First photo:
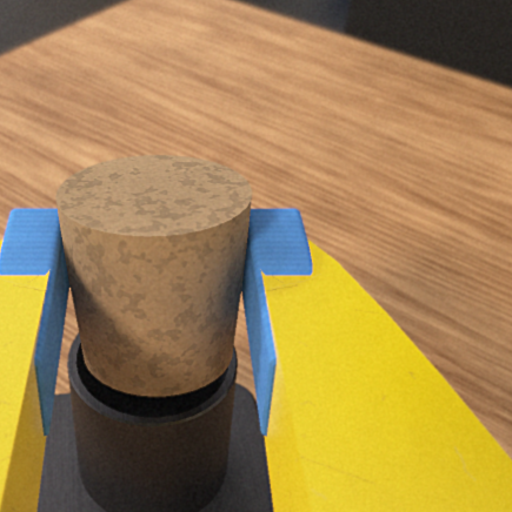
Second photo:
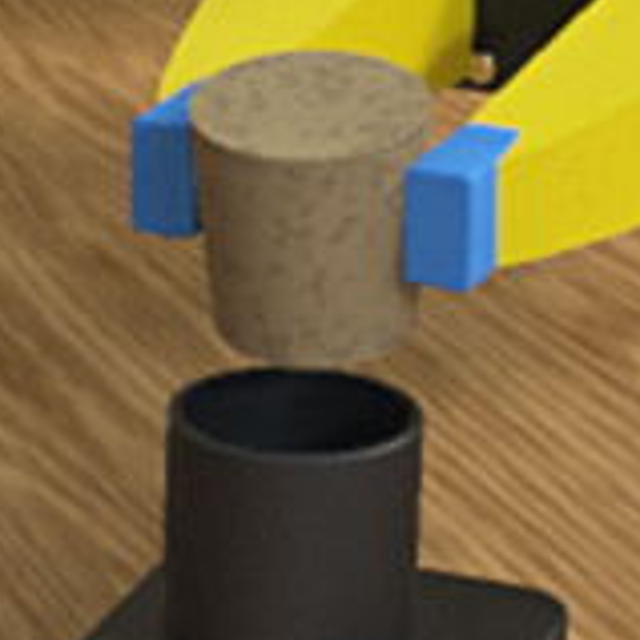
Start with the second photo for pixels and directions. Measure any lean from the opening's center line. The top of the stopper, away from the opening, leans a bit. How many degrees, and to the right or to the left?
3° to the left
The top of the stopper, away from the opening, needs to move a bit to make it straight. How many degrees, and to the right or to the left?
3° to the right
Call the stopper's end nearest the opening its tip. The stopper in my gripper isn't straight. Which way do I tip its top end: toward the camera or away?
Away from the camera.
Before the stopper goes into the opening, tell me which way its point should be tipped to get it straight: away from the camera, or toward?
Toward
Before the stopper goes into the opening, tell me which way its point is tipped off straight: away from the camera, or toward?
Away
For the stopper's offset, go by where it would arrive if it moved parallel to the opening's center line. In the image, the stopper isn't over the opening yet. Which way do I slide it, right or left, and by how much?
Left, 2.3 mm
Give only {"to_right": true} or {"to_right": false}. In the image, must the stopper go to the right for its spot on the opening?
{"to_right": false}
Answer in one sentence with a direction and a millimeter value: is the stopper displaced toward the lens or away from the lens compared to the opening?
It is displaced 7.4 mm away from the lens.
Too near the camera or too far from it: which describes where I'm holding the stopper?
Too far from it.
